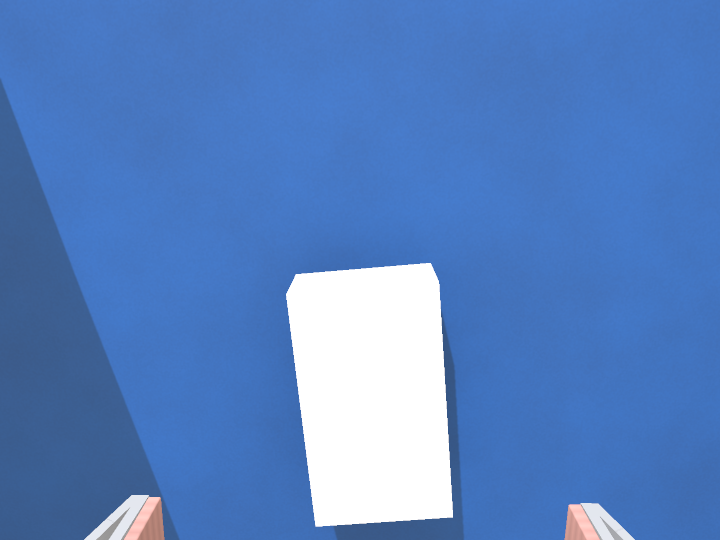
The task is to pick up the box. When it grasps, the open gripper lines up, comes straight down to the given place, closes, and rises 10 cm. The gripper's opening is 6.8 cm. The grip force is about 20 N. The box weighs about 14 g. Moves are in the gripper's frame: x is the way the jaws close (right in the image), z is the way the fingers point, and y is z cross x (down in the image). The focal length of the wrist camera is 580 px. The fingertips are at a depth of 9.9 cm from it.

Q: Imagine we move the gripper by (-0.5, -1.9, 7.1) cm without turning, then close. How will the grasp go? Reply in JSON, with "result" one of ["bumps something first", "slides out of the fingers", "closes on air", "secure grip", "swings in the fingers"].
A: {"result": "secure grip"}
